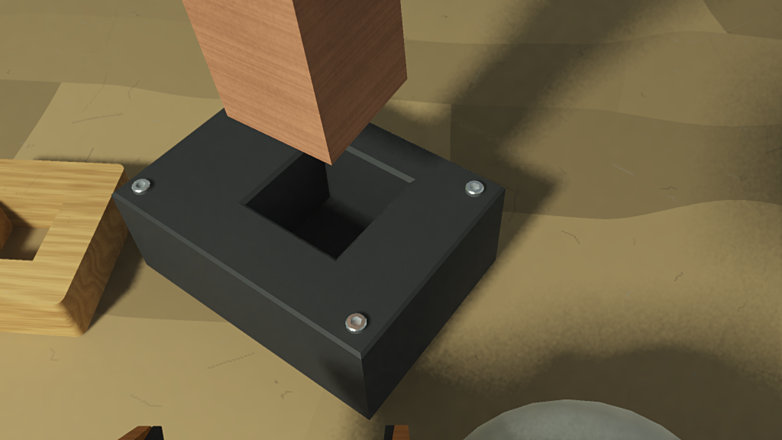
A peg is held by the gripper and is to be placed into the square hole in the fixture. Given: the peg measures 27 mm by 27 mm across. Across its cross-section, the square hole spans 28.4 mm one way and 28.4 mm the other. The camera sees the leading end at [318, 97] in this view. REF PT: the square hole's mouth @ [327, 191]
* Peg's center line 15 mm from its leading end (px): [304, 40]
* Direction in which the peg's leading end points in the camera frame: [0.08, 0.58, 0.81]
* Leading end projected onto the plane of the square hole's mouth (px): [332, 192]

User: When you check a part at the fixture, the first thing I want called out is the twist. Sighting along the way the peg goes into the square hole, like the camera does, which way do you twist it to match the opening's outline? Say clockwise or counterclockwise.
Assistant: clockwise

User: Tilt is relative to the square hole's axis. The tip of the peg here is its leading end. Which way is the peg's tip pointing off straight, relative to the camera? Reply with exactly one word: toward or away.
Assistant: away

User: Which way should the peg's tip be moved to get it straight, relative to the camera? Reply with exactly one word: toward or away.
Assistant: toward

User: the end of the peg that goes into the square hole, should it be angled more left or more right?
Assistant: left

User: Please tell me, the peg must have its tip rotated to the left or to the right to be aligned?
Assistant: To the left.

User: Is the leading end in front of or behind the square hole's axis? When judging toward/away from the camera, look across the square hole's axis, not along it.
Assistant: In front
